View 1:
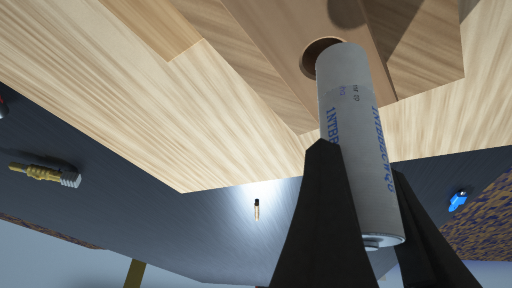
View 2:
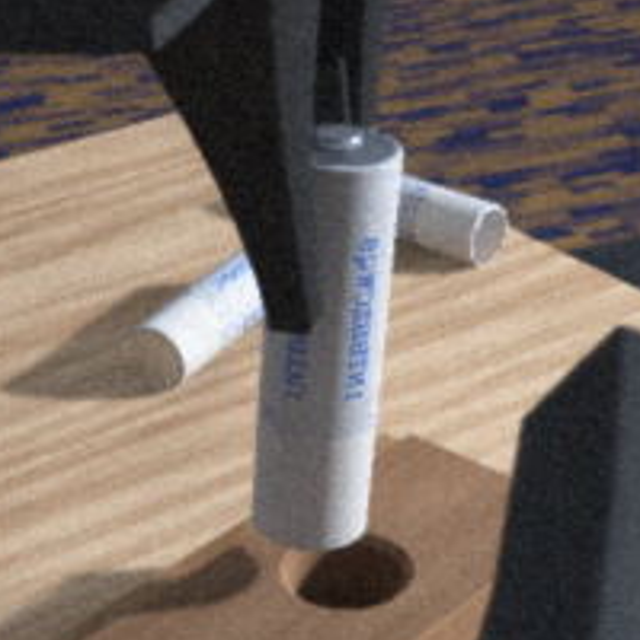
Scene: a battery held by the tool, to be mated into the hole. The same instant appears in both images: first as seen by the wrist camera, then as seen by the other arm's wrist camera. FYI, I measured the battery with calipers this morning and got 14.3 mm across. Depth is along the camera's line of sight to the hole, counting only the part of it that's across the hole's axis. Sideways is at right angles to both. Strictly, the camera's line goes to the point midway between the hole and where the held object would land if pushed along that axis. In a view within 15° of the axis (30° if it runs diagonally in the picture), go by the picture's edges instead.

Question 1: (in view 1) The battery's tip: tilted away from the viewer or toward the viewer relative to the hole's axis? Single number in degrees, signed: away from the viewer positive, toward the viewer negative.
-4

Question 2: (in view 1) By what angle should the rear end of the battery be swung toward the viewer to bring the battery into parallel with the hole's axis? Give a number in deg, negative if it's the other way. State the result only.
+4

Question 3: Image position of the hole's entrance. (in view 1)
(325, 60)

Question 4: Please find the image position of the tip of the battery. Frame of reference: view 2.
(308, 521)

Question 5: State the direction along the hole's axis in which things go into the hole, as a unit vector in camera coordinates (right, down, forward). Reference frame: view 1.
[0.07, -0.82, 0.56]

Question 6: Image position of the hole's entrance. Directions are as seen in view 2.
(346, 569)

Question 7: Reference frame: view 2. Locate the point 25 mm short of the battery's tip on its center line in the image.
(322, 344)

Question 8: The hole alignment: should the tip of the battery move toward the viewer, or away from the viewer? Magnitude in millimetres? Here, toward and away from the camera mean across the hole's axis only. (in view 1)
Away, 3.0 mm

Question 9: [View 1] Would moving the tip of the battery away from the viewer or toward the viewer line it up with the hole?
Away

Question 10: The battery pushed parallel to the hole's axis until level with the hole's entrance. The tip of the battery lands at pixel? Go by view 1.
(338, 49)

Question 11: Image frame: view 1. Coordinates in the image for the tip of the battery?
(340, 62)

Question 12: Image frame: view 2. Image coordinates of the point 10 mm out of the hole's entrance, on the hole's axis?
(346, 503)

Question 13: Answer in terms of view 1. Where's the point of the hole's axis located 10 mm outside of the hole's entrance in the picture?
(328, 81)

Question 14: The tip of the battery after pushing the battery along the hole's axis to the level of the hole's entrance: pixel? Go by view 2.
(308, 560)

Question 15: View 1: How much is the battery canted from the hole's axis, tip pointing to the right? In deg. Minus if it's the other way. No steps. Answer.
+1

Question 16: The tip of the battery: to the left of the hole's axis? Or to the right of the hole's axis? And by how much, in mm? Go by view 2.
Left, 4.8 mm

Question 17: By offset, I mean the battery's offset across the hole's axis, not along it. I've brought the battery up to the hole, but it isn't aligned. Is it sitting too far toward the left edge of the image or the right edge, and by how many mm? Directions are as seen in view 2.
The left edge, 4.8 mm
